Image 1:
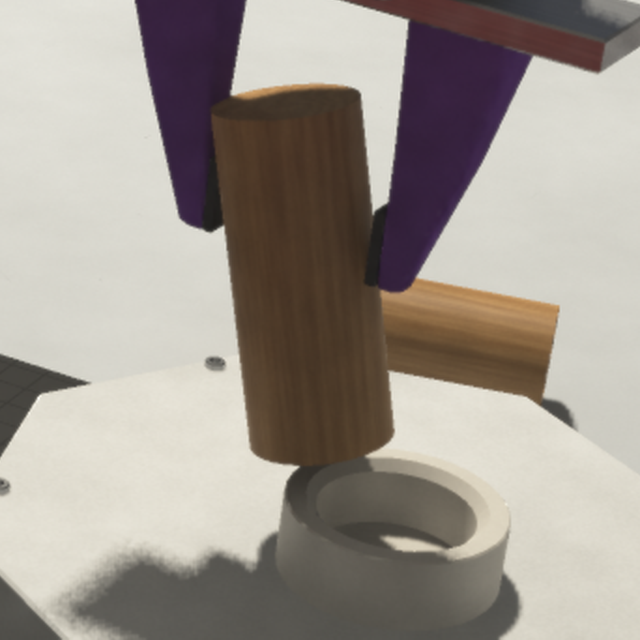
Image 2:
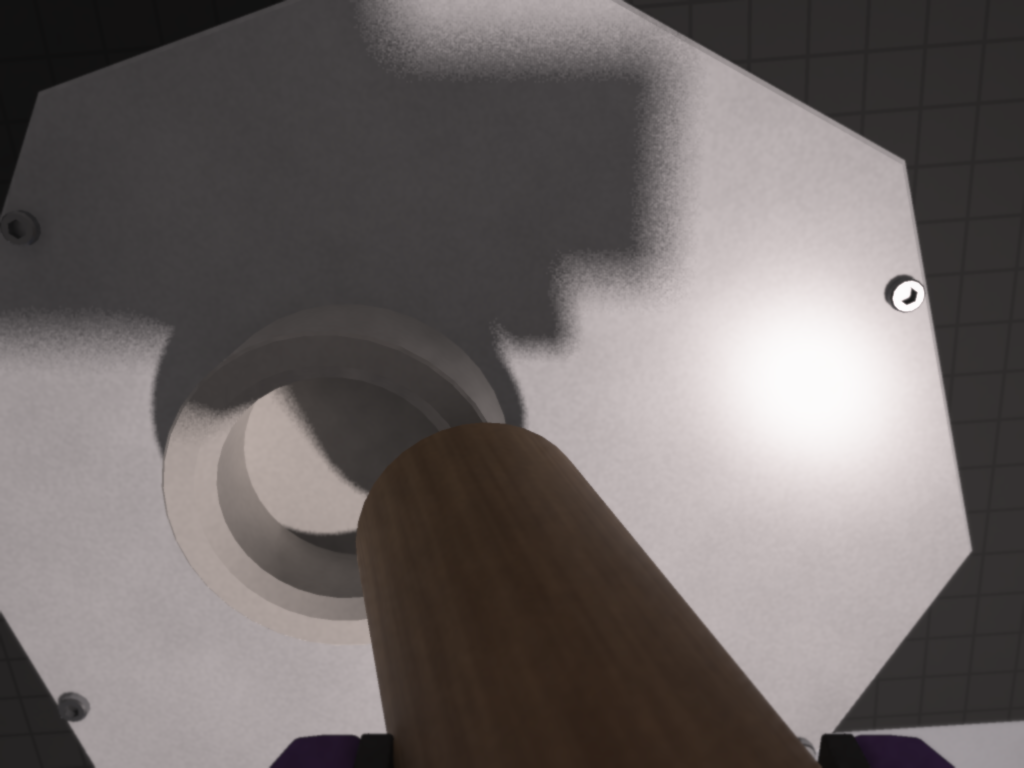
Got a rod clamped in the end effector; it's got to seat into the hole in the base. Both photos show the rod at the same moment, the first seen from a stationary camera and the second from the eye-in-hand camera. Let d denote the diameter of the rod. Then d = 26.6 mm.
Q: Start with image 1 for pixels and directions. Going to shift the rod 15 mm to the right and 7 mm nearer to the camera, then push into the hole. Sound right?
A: No. Swing the rod's rear end 14 degrees to the right and 6 degrees nearer to the camera, pivoting on its tip. Then make that move, and slide it straight in.

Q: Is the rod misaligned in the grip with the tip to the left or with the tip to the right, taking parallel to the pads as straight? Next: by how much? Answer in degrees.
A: Right, 15 degrees

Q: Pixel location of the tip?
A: [322, 437]

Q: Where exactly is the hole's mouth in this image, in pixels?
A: [398, 502]

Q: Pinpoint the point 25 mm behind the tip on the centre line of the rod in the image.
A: [308, 308]

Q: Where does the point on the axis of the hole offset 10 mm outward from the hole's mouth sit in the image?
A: [406, 454]

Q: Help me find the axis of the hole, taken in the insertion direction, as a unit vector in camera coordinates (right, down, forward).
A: [-0.14, 0.92, 0.38]

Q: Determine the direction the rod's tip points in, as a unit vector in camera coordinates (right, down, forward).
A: [0.09, 0.96, 0.27]

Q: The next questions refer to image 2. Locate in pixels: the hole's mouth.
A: [335, 500]

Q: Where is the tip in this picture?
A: [476, 533]

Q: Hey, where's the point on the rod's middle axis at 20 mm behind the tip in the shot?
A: [525, 640]

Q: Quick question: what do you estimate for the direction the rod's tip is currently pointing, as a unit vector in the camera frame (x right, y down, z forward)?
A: [-0.26, -0.31, 0.92]

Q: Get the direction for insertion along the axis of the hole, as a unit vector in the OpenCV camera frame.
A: [0.00, -0.32, 0.95]

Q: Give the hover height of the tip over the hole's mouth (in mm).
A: 7 mm

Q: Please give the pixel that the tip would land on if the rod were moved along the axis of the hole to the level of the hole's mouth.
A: [478, 506]

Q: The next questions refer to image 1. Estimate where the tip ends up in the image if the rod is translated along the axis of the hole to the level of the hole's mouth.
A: [317, 470]

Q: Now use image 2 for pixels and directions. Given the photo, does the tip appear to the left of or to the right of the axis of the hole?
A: Right

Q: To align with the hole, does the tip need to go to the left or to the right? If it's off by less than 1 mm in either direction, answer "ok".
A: Left
